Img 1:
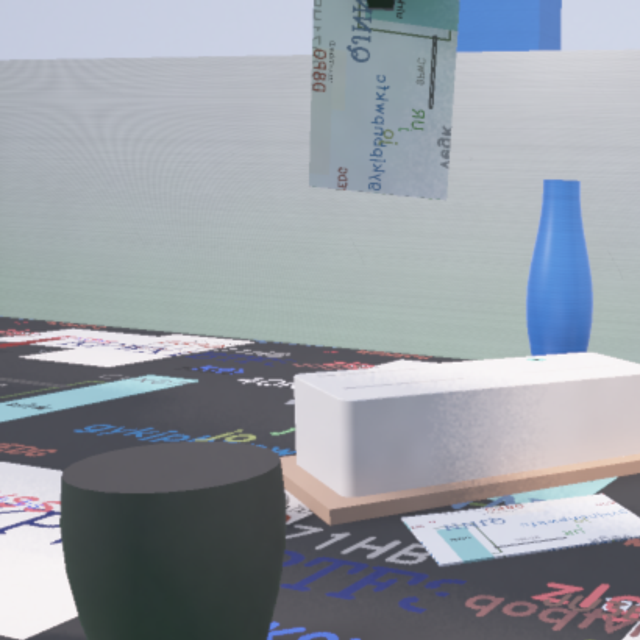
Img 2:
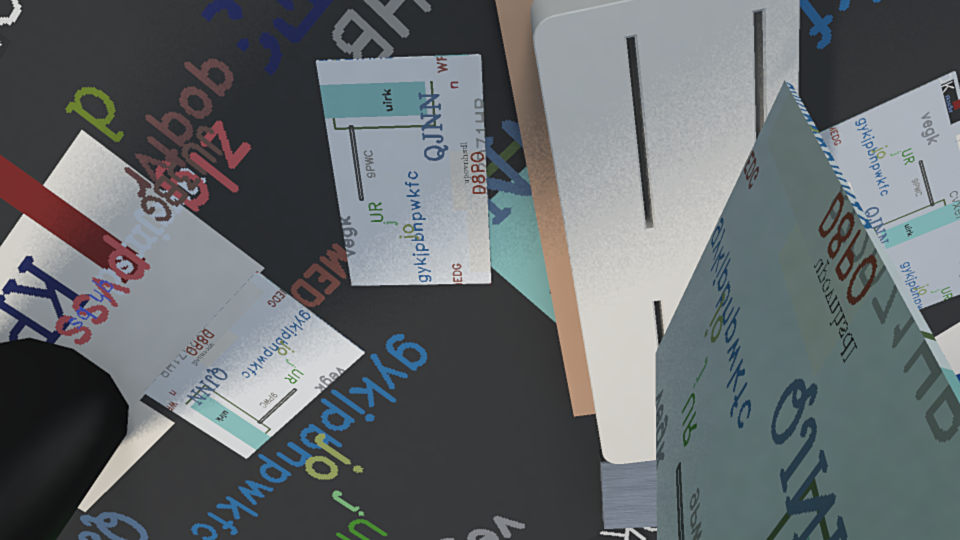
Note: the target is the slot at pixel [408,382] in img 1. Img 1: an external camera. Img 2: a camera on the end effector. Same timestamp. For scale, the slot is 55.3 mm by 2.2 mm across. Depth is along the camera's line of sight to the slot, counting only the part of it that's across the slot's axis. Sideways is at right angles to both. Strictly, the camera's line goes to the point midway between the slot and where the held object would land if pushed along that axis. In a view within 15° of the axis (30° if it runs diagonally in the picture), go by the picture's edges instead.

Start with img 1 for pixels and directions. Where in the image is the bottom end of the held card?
[378, 193]
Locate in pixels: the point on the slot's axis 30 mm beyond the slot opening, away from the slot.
[408, 313]
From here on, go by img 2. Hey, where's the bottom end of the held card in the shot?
[714, 234]
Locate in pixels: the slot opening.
[641, 140]
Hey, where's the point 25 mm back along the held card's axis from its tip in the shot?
[727, 320]
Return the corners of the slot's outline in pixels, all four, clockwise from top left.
[626, 39], [635, 37], [653, 227], [646, 229]
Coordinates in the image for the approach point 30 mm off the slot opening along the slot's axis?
[660, 183]
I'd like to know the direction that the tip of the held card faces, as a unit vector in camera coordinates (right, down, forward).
[0.20, -0.52, 0.83]
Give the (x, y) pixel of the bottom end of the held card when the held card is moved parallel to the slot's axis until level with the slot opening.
[641, 98]
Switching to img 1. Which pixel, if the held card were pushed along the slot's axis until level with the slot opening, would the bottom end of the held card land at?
[381, 384]
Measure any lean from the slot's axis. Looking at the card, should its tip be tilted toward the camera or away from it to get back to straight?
toward
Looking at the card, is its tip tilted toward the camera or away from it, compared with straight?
away
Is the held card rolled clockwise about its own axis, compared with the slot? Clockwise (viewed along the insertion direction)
Yes
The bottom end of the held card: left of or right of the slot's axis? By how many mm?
11.2 mm left
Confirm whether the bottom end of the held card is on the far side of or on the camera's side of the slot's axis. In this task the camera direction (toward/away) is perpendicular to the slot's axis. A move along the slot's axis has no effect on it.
Camera's side
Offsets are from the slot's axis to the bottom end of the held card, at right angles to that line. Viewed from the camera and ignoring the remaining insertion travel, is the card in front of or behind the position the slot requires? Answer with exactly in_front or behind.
in_front
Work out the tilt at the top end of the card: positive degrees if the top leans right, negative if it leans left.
+3°
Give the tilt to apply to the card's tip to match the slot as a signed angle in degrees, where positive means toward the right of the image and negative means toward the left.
+3°
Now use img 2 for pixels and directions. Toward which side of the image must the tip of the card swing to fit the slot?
Left
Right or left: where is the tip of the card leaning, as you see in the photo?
right
